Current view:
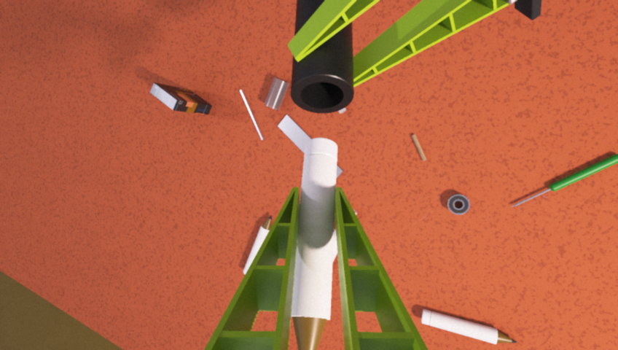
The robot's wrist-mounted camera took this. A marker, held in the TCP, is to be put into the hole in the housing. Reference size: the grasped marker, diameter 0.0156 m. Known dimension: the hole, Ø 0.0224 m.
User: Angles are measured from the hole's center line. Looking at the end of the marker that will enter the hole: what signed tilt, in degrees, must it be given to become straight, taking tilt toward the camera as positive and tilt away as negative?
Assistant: 3.5°
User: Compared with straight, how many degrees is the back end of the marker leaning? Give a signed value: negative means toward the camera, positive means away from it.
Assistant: -3.5°
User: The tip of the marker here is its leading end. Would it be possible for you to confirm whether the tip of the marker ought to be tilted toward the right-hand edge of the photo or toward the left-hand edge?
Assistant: It ought to be tilted toward the left-hand edge.
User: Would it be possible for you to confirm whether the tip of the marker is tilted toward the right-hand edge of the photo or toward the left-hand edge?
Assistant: It is tilted toward the right-hand edge.
